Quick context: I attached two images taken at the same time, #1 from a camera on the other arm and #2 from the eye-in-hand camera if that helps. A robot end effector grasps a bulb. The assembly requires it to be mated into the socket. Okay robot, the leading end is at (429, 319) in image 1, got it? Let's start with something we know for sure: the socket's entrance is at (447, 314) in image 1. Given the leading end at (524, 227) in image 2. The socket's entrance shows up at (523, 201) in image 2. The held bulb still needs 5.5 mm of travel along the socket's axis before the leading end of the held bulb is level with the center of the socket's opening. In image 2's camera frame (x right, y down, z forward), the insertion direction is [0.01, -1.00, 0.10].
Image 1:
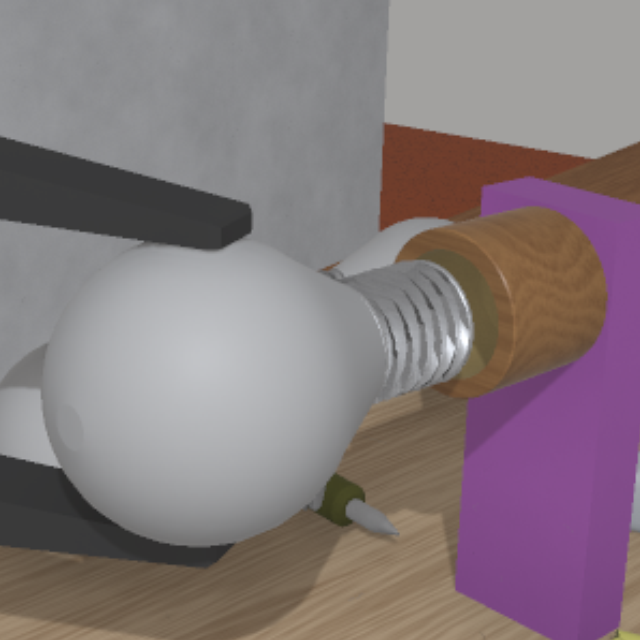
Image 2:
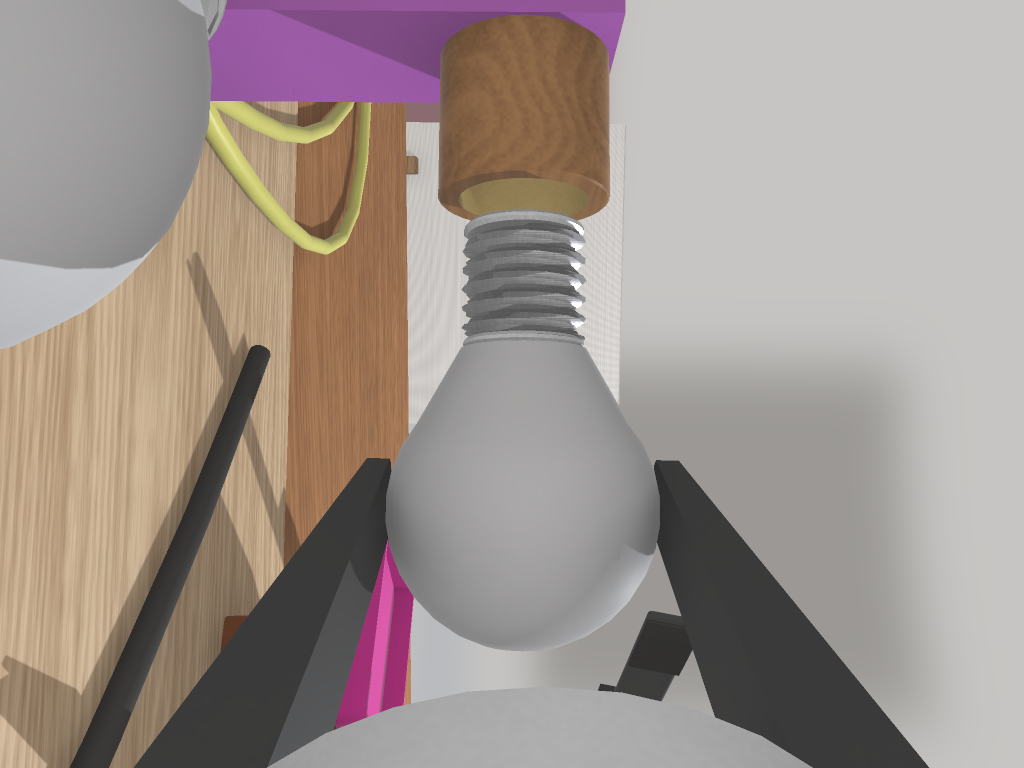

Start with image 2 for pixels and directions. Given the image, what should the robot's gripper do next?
It's lined up and straight, so push it straight in.
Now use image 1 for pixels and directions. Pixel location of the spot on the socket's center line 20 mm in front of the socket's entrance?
(379, 335)
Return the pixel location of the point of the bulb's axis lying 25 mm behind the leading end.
(340, 346)
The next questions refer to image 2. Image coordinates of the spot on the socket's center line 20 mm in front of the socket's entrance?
(523, 295)
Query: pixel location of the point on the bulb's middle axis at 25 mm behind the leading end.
(523, 345)
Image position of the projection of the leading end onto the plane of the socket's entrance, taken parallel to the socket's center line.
(524, 201)
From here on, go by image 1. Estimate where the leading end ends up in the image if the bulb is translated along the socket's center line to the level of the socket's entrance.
(448, 314)
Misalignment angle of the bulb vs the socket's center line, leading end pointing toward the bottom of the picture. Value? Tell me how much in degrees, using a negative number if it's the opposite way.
0.0
